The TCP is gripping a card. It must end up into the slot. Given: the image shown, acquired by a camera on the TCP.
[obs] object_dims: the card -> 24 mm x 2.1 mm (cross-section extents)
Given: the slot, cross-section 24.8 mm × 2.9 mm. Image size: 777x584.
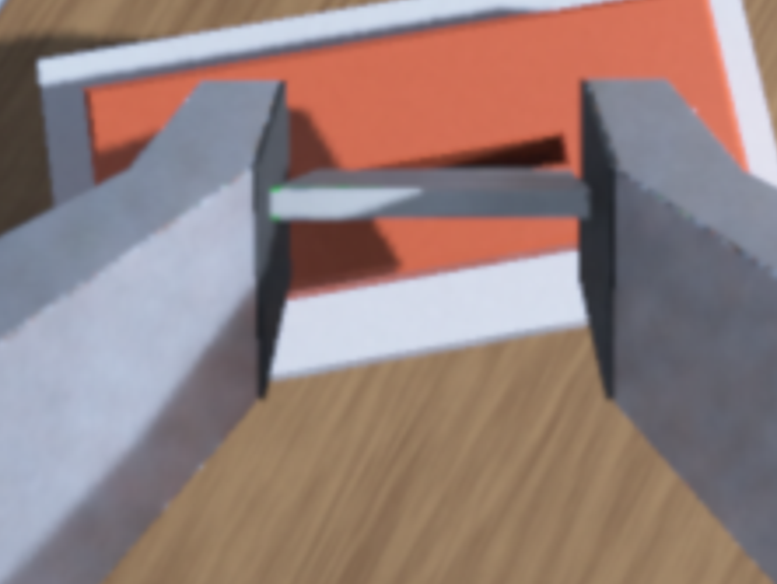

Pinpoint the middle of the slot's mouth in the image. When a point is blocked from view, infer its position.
x=439, y=169
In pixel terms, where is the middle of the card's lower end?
x=443, y=181
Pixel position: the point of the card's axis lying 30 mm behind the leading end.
x=429, y=202
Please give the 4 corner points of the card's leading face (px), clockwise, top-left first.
x=317, y=169, x=571, y=169, x=571, y=192, x=317, y=192
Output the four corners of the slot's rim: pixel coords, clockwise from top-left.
x=311, y=176, x=560, y=133, x=566, y=162, x=316, y=205
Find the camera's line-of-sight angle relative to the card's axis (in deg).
4°
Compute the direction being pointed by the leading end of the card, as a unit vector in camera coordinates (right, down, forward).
[0.07, 0.11, 0.99]
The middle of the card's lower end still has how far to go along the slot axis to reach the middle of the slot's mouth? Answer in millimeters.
Unclear from nearly end-on: probably 0 to 7 mm. A look from the side would help.
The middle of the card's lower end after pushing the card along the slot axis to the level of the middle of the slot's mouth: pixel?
x=442, y=186
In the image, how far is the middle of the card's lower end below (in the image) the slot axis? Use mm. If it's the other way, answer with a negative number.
+2
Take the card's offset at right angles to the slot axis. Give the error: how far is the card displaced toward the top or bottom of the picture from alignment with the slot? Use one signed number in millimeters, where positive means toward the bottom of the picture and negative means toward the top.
+2 mm
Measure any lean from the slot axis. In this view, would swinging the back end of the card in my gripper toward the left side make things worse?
Yes
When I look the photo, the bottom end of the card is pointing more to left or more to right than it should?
right
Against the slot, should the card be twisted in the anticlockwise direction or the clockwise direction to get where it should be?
anticlockwise
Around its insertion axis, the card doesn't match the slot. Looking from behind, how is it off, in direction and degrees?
Clockwise by 10°
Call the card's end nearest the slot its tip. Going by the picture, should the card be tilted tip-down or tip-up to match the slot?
tip-down
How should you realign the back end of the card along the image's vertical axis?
Tilt it up
